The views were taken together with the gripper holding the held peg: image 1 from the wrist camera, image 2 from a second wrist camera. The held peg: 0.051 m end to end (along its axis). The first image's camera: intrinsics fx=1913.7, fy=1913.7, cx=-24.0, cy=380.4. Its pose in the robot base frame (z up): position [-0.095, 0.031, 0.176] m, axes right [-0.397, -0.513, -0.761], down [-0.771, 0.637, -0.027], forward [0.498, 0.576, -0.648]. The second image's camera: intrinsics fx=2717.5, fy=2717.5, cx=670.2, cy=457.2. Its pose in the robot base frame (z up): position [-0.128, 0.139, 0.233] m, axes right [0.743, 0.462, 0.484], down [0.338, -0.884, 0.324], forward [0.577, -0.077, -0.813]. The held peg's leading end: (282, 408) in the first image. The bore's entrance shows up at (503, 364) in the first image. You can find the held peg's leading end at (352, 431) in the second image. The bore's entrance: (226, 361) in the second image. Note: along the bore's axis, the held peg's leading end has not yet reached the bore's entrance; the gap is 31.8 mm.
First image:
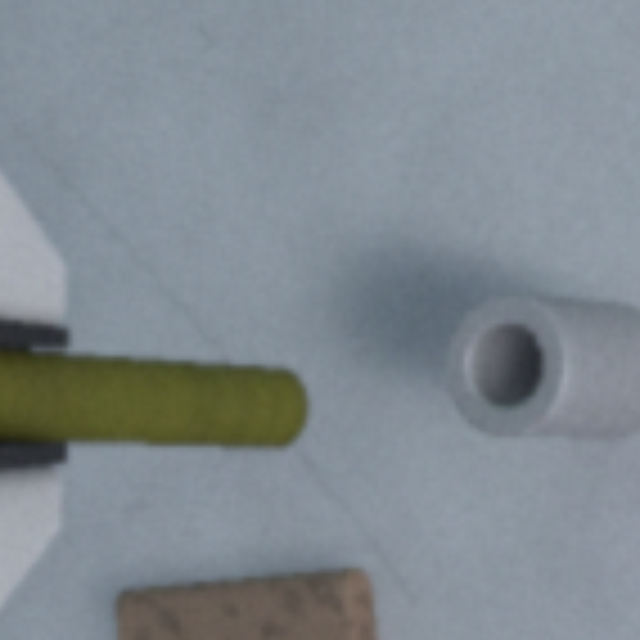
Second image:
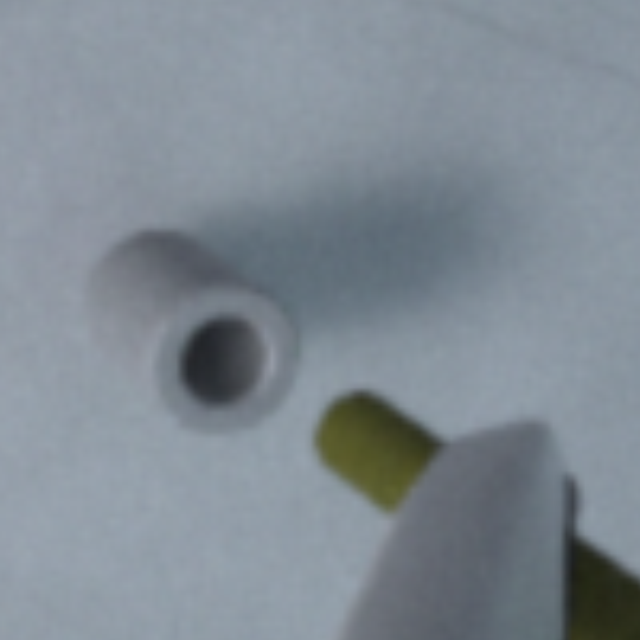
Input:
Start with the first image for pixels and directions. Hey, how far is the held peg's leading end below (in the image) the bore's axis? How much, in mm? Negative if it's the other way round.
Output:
+4.7
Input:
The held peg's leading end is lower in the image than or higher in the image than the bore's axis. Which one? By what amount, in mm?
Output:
4.7 mm lower
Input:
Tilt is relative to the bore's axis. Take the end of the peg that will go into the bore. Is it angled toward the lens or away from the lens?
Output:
Toward the lens
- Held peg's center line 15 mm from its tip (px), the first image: (155, 402)
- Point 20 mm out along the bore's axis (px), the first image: (372, 357)
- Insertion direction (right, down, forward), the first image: [0.76, 0.03, 0.65]
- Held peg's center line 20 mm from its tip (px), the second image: (471, 519)
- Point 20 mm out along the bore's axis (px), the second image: (313, 434)
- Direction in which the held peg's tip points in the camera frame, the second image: [-0.52, -0.32, 0.79]
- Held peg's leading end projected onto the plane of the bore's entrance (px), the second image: (209, 315)
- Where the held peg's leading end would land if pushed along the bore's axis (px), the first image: (500, 414)
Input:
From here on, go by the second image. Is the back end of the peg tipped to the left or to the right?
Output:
right
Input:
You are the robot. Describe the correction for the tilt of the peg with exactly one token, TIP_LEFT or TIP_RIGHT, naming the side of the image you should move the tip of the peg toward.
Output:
TIP_RIGHT
